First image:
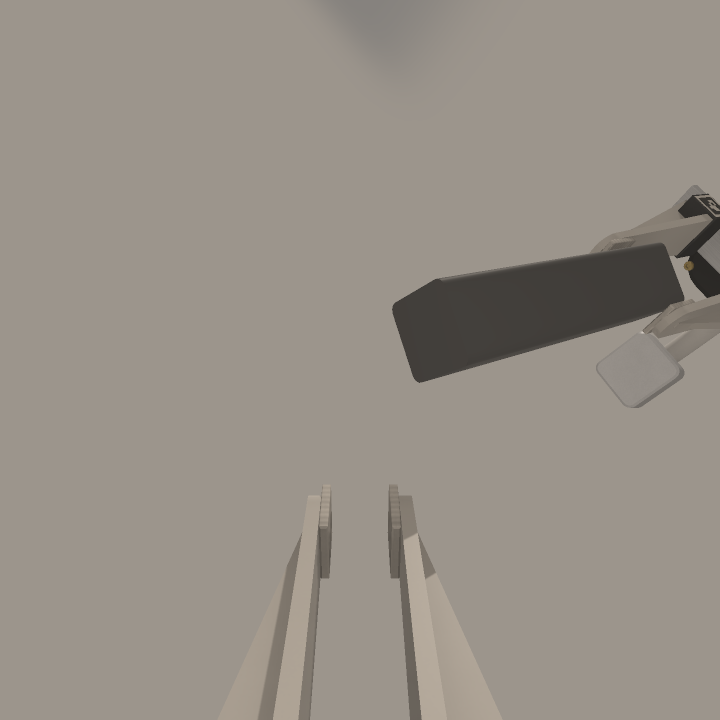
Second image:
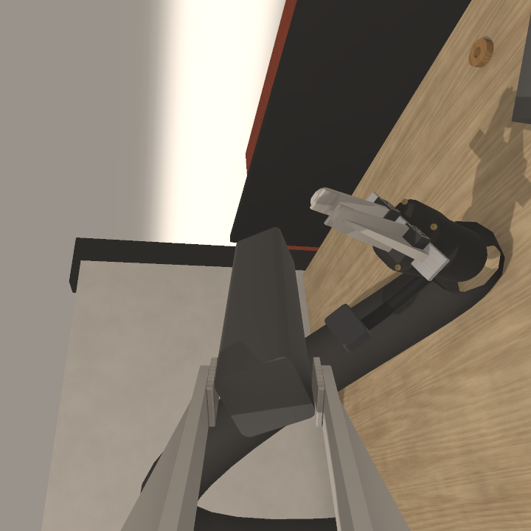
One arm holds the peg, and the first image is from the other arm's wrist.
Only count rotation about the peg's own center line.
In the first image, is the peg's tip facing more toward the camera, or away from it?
toward
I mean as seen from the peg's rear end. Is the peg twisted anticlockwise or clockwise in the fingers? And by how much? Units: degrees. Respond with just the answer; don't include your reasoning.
23° anticlockwise
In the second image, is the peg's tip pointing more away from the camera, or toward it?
away
